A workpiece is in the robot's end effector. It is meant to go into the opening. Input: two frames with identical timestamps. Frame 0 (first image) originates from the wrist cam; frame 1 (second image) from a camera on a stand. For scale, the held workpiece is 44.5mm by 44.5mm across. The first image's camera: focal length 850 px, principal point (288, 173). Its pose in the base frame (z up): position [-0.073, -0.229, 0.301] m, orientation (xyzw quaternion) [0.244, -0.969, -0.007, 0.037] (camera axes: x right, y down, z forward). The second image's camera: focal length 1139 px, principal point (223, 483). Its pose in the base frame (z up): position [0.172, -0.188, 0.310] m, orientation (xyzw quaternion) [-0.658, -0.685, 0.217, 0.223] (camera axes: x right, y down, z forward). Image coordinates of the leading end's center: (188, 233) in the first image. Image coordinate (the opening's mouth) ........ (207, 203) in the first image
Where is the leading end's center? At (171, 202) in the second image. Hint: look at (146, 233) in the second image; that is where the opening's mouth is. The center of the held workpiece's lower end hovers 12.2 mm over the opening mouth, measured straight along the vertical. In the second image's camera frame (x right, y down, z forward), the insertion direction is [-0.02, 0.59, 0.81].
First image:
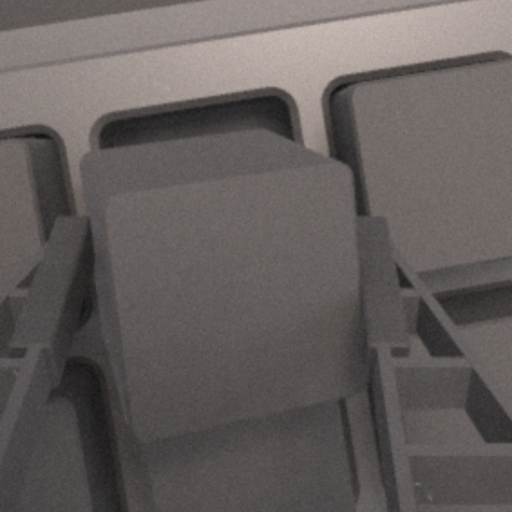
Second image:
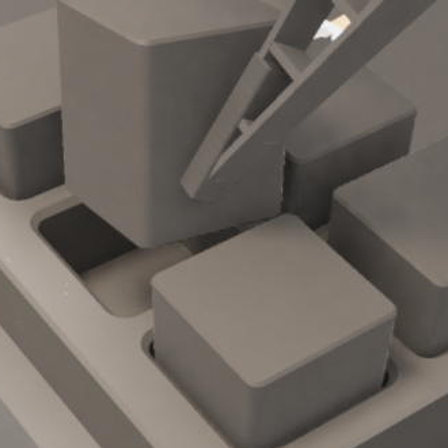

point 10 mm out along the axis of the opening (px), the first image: (206, 206)
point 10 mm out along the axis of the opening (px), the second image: (145, 205)
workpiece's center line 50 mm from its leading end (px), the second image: (173, 12)
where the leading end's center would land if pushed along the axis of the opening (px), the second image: (172, 236)
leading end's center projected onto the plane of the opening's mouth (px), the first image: (190, 228)
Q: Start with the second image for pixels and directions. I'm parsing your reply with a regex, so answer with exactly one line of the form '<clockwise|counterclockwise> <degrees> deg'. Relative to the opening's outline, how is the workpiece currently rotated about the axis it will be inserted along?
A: clockwise 3 deg
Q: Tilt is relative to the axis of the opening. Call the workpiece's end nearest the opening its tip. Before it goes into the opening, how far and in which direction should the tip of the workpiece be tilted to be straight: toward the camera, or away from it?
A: 16° away from the camera
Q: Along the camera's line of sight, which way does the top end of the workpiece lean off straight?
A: Away from the camera
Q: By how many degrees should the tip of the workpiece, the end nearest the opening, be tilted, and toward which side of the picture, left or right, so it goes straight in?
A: 2° to the right
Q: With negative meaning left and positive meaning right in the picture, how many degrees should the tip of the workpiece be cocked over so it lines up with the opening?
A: 2°
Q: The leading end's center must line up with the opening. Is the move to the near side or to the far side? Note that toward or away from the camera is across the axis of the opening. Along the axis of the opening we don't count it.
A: far side
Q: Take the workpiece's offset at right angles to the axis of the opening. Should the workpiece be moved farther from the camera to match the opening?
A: Yes
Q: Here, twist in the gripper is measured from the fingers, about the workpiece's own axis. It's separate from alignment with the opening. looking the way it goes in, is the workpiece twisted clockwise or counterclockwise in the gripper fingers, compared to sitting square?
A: counterclockwise
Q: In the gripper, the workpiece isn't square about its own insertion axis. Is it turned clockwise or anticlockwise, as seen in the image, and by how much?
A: anticlockwise, 5°
